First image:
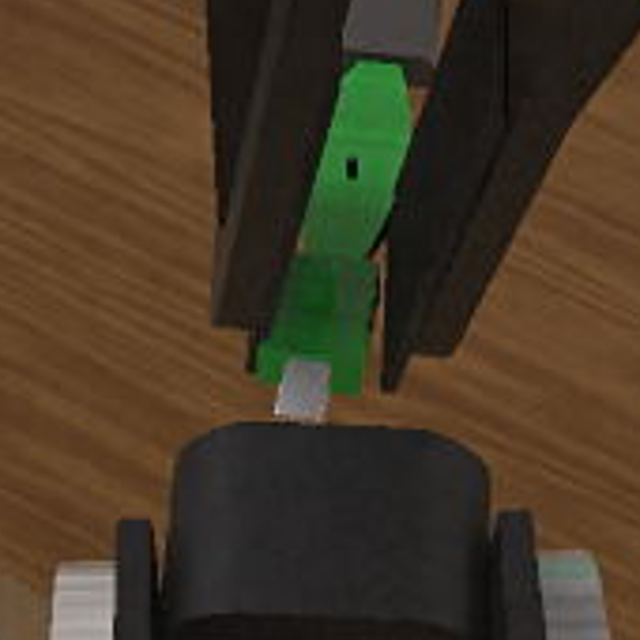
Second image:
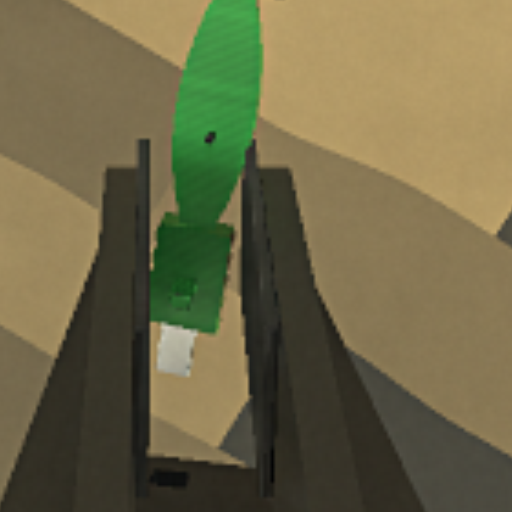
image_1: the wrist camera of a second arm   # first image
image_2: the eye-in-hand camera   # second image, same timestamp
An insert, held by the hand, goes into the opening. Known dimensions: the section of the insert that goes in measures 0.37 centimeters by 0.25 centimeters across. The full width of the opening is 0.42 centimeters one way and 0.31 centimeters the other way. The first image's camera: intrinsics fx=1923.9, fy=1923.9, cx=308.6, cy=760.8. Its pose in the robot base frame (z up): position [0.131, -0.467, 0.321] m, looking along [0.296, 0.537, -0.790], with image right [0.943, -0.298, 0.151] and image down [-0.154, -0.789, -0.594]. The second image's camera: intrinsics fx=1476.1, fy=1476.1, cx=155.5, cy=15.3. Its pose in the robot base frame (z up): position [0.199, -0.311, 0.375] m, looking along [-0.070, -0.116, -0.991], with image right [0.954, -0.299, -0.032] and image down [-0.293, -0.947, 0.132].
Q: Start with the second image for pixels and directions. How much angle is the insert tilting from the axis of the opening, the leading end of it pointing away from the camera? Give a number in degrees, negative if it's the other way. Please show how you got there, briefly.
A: If it were straight, the insert would be seen about 60° from end-on
It's seen about 64° from end-on
Its back end leans 64 - 60 = 4° away from the camera, so its leading end points towards the camera
Answer: -4
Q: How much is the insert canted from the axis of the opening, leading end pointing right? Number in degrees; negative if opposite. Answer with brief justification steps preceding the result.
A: Leading end at (173, 368)
30 mm back along its center line: (217, 109)
If it were straight, that would be at (179, 112)
The difference has a component of 37.2 px right
At about 9.59 px/mm, that's 37.2 / 9.59 = 3.9 mm
Its back end leans asin(3.9 / 30) = 7° that way, so its leading end points left
Answer: -7
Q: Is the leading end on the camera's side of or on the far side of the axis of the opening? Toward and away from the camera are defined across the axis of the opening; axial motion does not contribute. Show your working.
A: The second image: leading end at (173, 368), opening at (169, 478)
The first image: leading end at (297, 426), opening at (294, 526)
Let g be the gap along the axis, d the offset away from the second image's camera, and s the offset to the right in the second image
s ≈ 0.1 mm
In the second image it looks 11.5 mm out along the axis: 0.82 g + 0.57 d = 11.5
In the first image it looks 7.6 mm out along the axis: 0.82 g - 0.57 d - 0.07 s = 7.6
Solving: g = 11.7 mm, d = 3.4 mm
Answer: Far side
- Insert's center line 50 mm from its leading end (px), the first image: (389, 21)
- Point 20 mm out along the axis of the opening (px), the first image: (308, 312)
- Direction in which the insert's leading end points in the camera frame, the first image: [-0.16, 0.83, -0.53]
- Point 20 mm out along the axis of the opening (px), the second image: (173, 315)
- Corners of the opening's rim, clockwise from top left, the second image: (152, 468), (190, 472), (186, 489), (147, 484)
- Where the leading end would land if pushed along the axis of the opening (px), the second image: (170, 460)
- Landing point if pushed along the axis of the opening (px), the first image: (289, 552)
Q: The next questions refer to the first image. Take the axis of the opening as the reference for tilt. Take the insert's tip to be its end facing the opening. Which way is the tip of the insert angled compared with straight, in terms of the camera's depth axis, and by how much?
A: Toward the camera, 5°
